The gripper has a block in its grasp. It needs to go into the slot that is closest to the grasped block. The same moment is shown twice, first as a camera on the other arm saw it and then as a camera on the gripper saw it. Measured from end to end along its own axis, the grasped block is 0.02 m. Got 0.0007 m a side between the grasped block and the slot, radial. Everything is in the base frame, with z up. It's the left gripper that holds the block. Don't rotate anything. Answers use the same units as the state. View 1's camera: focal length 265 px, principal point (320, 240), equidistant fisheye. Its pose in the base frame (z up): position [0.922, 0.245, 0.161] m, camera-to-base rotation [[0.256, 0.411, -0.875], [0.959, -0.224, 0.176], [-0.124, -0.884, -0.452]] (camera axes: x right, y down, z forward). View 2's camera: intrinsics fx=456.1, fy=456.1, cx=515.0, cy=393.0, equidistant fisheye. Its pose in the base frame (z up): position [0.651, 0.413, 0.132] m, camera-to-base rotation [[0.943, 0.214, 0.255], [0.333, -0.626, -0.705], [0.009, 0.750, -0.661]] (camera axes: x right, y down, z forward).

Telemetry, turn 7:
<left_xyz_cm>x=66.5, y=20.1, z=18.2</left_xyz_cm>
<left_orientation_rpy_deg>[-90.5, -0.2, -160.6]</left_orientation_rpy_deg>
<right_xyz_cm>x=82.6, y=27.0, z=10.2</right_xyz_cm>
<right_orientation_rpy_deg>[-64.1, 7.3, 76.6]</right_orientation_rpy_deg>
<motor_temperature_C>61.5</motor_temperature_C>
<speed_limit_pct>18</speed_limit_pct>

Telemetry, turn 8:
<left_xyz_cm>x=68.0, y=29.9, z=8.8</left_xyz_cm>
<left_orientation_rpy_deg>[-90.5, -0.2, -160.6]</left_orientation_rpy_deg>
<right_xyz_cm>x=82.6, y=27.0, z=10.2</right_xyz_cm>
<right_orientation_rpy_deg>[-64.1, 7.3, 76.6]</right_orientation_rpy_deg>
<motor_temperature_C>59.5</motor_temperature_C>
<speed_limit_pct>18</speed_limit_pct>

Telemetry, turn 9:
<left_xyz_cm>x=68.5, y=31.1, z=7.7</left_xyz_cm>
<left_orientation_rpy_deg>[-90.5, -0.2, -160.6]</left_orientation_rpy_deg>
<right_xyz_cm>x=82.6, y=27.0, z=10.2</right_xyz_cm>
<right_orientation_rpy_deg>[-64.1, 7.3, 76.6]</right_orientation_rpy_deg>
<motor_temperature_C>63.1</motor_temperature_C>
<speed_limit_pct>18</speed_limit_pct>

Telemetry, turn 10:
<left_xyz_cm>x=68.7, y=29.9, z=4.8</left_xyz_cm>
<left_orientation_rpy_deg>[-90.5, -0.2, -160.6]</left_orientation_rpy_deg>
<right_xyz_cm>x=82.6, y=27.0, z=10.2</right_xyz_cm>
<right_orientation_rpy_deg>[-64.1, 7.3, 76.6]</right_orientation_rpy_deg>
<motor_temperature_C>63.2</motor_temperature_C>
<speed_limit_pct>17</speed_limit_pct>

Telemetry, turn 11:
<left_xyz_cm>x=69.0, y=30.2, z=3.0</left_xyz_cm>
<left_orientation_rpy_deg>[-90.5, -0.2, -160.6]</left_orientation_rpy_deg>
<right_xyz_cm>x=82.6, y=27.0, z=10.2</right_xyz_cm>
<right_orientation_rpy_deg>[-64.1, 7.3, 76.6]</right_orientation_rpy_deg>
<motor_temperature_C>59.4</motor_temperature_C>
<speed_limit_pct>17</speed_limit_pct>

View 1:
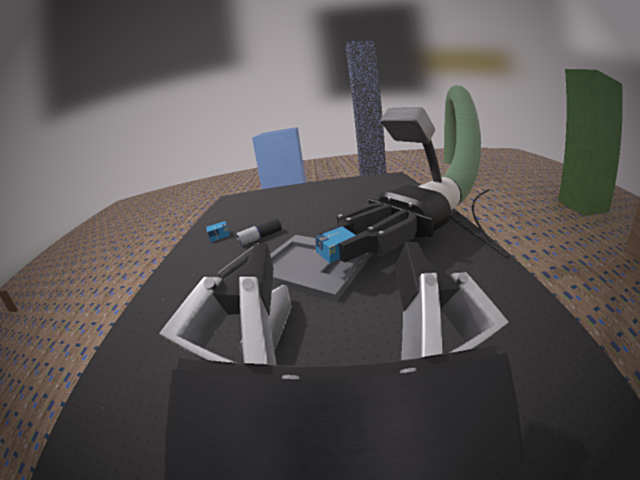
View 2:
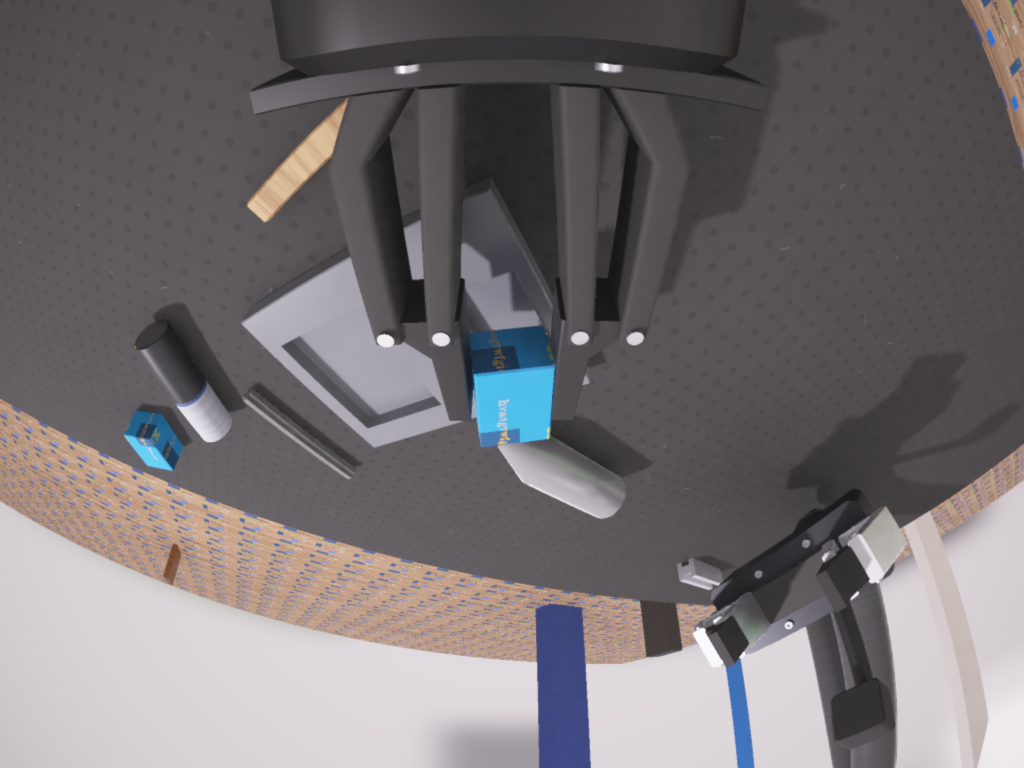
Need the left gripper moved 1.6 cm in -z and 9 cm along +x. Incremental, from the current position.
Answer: x=9.0, y=0.0, z=-1.6
